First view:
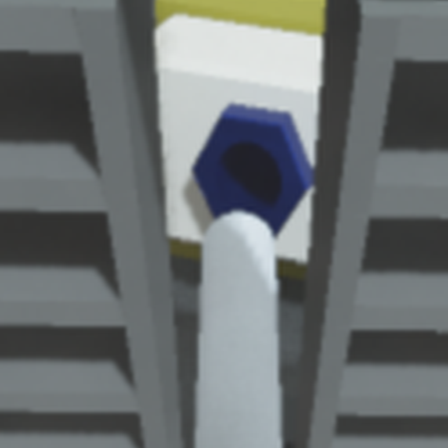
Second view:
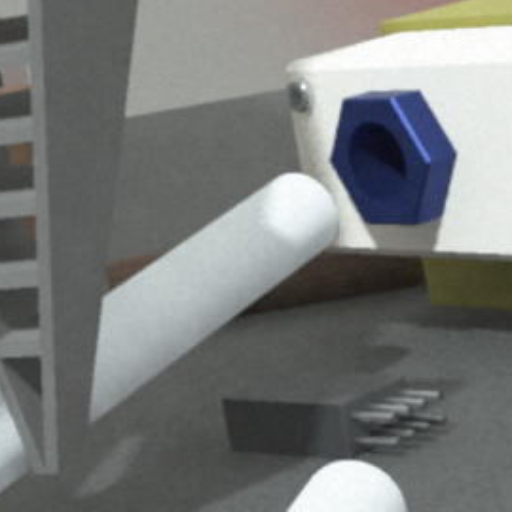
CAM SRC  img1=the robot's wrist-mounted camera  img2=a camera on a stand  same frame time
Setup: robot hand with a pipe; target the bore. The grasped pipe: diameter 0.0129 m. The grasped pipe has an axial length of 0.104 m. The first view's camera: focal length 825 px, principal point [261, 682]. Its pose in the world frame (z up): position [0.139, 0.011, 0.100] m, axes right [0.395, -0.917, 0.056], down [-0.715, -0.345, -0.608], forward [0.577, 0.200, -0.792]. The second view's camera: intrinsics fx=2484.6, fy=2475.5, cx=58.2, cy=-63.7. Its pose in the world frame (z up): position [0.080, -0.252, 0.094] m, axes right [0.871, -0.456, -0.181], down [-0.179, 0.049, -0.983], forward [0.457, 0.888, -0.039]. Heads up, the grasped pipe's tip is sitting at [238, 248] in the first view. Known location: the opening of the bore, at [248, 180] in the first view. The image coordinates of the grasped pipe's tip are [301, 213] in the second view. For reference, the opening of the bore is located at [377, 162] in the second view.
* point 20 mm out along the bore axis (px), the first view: [217, 223]
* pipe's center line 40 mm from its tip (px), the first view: [238, 402]
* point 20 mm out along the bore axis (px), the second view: [283, 190]
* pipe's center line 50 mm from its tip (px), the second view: [120, 342]
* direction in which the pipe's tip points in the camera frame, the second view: [0.57, -0.27, 0.77]
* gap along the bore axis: 20.8 mm
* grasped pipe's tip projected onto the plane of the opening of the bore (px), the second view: [398, 182]
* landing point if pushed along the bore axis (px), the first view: [268, 202]
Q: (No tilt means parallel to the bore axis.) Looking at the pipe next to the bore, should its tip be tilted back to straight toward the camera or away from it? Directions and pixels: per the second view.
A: Its tip should be tilted back toward the camera.
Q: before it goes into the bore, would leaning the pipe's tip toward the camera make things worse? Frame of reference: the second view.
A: no
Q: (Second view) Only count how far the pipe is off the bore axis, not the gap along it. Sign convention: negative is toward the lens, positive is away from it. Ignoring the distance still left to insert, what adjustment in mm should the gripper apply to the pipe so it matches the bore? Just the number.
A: 3.5
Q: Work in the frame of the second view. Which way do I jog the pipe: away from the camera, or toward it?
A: away
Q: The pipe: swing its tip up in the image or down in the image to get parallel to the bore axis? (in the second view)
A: down
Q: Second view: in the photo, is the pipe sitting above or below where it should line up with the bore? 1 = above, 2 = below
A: 2
